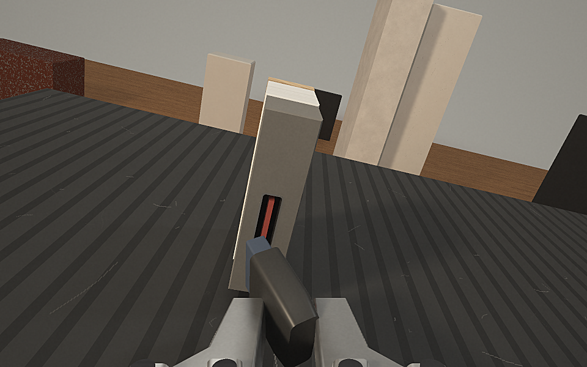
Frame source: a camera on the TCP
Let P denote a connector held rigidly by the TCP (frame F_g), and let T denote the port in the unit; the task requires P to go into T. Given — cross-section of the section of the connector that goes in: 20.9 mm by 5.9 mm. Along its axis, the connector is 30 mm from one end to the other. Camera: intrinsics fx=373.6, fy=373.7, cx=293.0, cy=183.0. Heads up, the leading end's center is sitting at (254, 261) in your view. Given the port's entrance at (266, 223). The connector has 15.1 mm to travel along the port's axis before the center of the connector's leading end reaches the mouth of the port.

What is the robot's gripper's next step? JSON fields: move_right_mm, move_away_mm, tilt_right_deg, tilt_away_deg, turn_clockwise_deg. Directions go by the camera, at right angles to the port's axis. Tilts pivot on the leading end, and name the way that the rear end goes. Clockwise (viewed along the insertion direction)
{"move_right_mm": 2.7, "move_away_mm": -5.0, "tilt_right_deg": -29, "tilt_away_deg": -12, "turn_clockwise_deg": 12}

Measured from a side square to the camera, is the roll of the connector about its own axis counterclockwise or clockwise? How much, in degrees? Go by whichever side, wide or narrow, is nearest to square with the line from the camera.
20° clockwise

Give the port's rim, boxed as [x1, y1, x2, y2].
[251, 193, 282, 251]

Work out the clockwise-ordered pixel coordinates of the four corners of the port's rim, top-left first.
(263, 193), (282, 197), (269, 251), (251, 247)

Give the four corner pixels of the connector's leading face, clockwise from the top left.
(245, 240), (264, 234), (262, 280), (245, 286)

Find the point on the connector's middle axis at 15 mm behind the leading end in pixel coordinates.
(276, 299)

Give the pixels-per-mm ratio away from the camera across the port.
2.6

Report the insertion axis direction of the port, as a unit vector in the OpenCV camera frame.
[-0.02, -0.41, 0.91]

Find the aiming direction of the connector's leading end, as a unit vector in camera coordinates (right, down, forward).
[-0.48, -0.56, 0.68]

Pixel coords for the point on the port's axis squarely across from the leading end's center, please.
(264, 248)

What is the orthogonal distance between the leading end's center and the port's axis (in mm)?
6

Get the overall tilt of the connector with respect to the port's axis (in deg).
31
